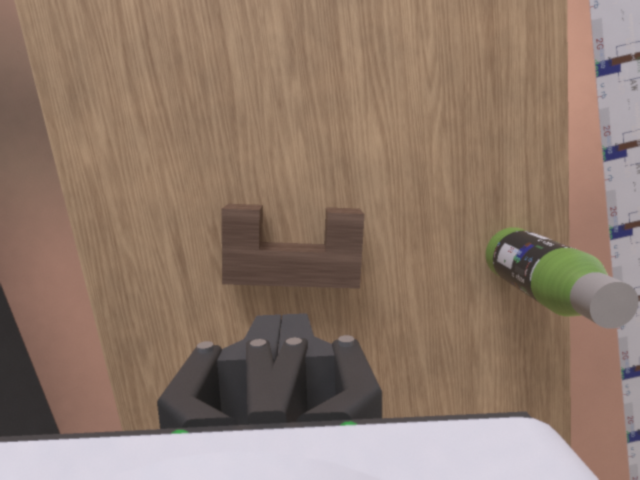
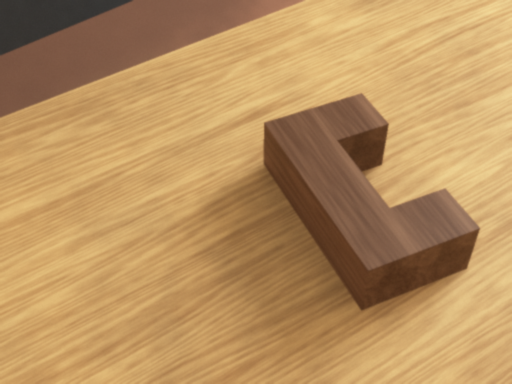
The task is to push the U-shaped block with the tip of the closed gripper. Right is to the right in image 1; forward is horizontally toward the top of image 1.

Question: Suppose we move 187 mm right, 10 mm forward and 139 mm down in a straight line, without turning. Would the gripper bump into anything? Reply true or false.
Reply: true
